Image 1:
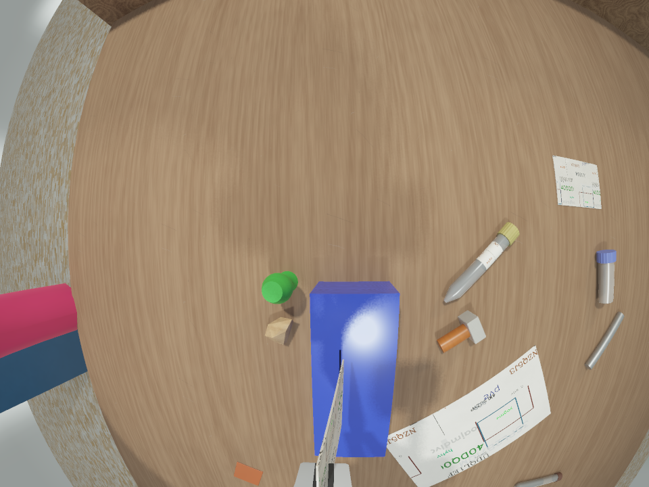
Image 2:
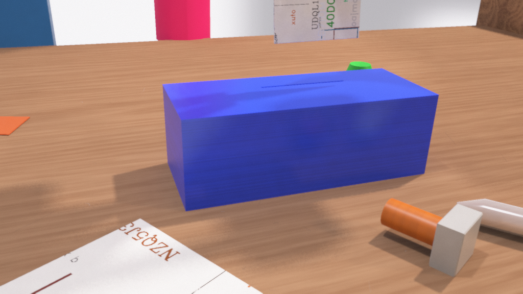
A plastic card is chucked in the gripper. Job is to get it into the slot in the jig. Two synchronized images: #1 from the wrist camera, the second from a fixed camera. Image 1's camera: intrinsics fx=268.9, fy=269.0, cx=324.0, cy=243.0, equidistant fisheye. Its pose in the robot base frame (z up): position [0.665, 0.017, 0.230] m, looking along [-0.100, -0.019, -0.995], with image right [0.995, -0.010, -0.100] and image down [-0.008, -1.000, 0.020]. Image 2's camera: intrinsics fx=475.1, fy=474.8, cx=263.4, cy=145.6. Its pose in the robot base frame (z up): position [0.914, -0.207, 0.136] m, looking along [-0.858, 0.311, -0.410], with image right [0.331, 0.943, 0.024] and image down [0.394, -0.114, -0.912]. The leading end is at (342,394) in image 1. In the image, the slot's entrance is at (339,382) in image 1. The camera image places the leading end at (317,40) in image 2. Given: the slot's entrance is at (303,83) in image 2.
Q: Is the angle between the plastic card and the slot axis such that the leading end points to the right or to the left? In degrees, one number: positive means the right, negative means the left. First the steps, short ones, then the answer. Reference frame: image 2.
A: Leading end at (317,40)
20 mm back along its center line: (318,5)
If it were straight, that would be at (320,5)
The difference has a component of 1.6 px to the left
At about 1.76 px/mm, that's 1.6 / 1.76 = 0.9 mm
Its rear end leans asin(0.9 / 20) = 3° that way, so its leading end points to the right
So: 3
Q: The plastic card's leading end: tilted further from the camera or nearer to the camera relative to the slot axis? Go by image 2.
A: Nearer
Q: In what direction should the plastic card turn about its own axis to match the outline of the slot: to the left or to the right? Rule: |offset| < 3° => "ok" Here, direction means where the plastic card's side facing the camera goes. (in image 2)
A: ok
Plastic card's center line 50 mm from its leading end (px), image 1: (331,448)
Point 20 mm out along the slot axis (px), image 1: (338,396)
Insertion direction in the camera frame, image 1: [0.10, -0.02, 0.99]
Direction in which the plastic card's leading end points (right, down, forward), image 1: [0.16, -0.04, 0.99]
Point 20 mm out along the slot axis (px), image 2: (305,51)
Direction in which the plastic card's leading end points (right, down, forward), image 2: [0.02, 0.93, 0.36]
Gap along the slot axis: 26.7 mm
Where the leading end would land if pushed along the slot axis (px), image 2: (314,84)
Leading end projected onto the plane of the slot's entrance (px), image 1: (343,375)
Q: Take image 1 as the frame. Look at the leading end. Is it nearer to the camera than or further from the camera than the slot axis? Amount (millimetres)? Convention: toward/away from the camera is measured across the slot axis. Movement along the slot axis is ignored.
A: Nearer, 6.2 mm
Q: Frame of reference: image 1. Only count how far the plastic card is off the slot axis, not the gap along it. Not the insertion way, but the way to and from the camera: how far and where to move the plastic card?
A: 6.2 mm farther from the camera
